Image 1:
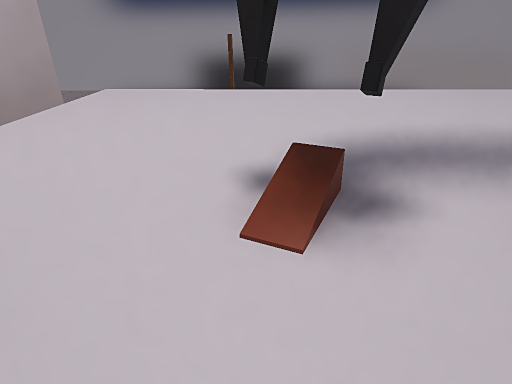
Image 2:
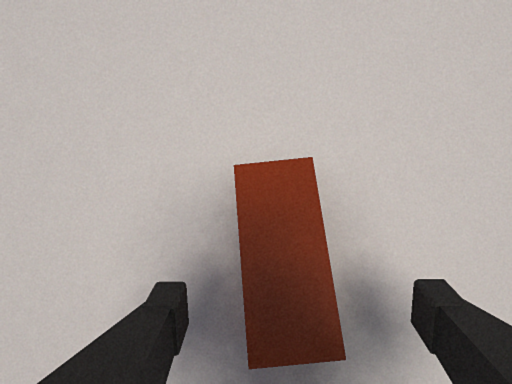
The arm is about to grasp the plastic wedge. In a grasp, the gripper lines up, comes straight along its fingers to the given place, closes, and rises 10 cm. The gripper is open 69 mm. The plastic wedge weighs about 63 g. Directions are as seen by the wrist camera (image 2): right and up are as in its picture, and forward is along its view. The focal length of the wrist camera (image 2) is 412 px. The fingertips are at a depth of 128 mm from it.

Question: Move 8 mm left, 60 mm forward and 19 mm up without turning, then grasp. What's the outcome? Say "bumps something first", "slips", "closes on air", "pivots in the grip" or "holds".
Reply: closes on air

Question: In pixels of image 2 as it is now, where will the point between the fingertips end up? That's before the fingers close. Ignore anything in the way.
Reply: [267, 225]
